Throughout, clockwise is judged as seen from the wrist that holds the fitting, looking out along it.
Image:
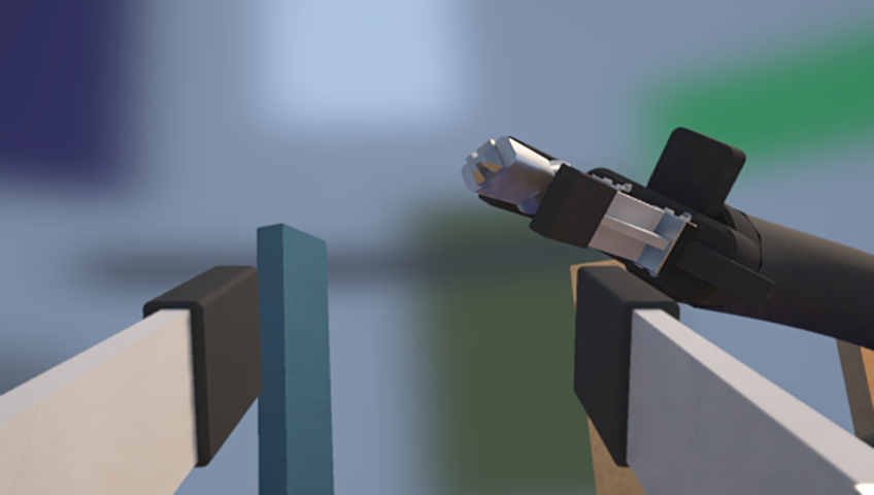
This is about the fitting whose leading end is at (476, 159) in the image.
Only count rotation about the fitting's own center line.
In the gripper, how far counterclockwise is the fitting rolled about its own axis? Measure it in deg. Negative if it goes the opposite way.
32
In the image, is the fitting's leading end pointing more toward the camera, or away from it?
Toward
